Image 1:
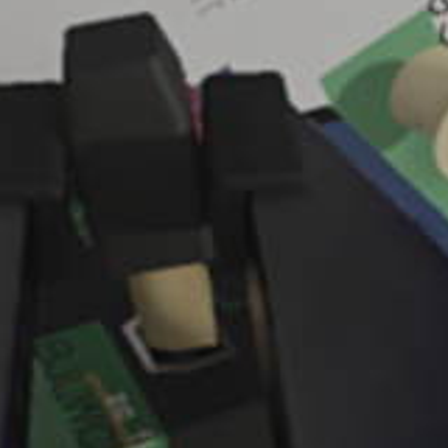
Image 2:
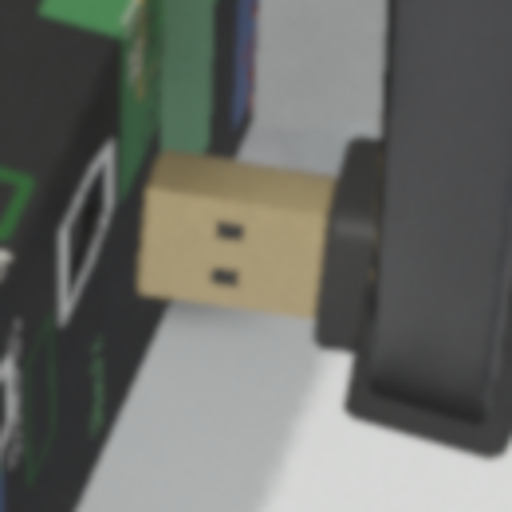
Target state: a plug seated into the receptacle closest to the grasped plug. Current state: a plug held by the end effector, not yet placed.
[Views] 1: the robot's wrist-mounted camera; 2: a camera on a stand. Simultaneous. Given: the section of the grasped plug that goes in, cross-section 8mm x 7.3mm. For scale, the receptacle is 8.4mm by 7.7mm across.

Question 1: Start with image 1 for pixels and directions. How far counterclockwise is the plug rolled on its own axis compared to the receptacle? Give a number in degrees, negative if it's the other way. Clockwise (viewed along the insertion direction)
-21
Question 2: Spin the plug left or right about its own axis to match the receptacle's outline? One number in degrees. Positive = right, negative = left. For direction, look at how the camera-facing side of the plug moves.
+21
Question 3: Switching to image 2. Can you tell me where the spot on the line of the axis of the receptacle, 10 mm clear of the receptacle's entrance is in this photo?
(227, 268)
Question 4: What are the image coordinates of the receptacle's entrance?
(86, 226)
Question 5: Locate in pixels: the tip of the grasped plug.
(150, 212)
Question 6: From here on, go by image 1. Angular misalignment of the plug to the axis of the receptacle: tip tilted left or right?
Right
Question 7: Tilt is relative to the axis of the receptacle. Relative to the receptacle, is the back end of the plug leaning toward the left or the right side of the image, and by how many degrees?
Toward the left side, 9 degrees
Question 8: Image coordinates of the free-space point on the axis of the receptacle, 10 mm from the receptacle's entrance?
(173, 260)
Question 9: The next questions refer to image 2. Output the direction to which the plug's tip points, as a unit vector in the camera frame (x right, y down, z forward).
[-0.98, -0.16, 0.09]
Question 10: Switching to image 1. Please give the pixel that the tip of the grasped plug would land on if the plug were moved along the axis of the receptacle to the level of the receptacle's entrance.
(180, 353)
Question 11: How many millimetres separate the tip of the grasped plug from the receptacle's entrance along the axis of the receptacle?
4.3 mm
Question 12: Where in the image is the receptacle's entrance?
(176, 335)
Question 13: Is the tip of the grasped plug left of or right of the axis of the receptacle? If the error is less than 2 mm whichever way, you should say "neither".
neither
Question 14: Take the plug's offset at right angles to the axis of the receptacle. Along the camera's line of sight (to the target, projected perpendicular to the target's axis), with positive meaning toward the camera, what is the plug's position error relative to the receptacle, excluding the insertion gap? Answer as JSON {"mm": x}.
{"mm": 2.6}
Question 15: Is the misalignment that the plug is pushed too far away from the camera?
No
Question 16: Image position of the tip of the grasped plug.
(178, 321)
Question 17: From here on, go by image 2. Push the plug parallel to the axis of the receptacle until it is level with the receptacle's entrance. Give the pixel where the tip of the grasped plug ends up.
(90, 194)
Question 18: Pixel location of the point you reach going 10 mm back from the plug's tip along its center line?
(300, 235)
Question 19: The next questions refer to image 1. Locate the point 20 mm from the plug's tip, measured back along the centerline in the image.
(141, 172)
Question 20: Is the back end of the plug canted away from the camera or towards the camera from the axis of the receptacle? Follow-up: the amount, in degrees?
4 degrees towards
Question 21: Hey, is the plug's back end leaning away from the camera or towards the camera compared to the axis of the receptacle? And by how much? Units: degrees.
4 degrees towards
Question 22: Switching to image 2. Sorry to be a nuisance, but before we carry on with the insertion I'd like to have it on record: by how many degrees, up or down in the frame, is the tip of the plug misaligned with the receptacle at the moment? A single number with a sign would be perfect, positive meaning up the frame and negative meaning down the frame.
-8°
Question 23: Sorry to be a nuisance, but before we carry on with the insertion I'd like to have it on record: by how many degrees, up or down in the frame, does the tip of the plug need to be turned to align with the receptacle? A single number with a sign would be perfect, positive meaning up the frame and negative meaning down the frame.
+8°
